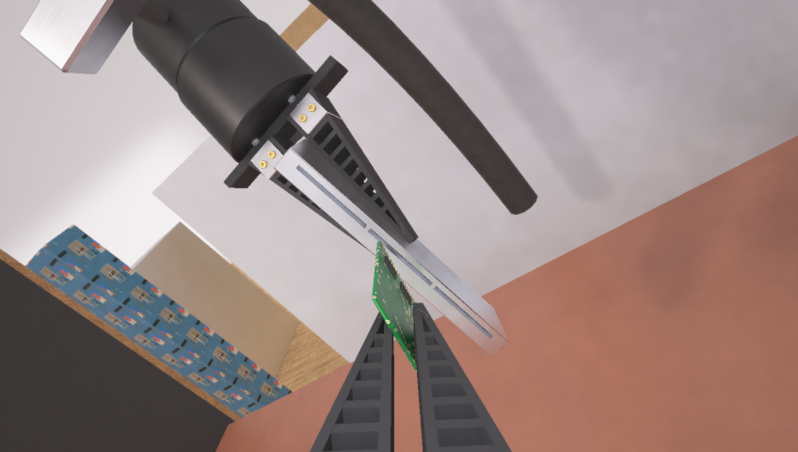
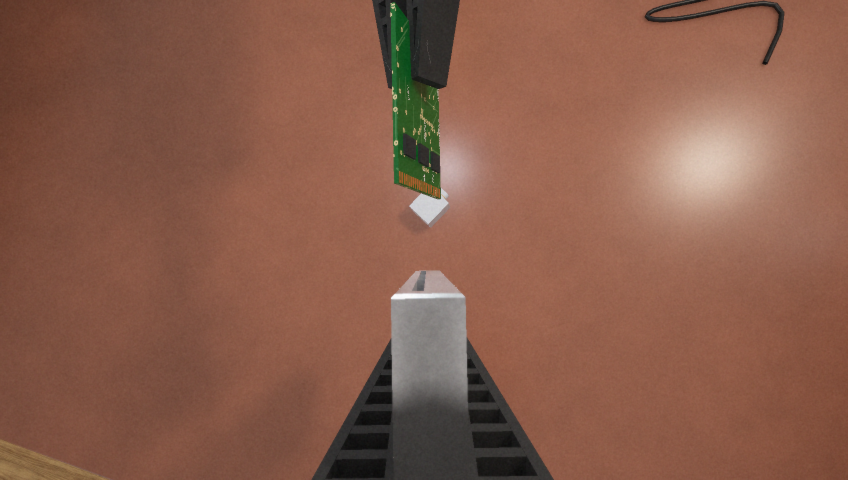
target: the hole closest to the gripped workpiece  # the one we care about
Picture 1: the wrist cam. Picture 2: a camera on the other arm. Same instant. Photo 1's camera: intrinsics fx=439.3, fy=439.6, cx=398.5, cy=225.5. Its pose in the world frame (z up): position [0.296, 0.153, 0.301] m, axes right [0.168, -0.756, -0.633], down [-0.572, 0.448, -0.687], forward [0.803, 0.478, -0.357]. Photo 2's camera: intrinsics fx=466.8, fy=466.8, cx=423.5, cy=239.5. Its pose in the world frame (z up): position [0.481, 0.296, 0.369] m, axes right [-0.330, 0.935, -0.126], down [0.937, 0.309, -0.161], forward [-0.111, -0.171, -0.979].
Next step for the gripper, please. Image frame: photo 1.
Twist the gripped workpiece 19° anticlockwise, as seen from its tail end. Then guide it straight in.
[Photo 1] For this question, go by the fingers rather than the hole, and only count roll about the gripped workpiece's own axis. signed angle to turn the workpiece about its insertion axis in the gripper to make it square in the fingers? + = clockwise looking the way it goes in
+26°
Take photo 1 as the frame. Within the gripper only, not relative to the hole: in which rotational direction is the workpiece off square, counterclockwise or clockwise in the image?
Counterclockwise
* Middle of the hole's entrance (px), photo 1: [401, 257]
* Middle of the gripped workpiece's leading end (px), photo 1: [401, 281]
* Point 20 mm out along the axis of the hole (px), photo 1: [401, 272]
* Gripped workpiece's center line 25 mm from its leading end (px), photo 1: [403, 306]
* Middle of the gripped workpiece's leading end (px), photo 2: [420, 192]
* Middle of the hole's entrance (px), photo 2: [421, 276]
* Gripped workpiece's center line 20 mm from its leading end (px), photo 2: [419, 136]
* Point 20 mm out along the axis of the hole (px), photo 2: [421, 220]
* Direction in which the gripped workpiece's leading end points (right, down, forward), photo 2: [0.02, 1.00, -0.04]
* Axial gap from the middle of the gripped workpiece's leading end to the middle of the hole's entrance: 30 mm
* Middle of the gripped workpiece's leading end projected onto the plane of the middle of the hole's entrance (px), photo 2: [421, 276]
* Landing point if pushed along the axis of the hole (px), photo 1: [400, 257]
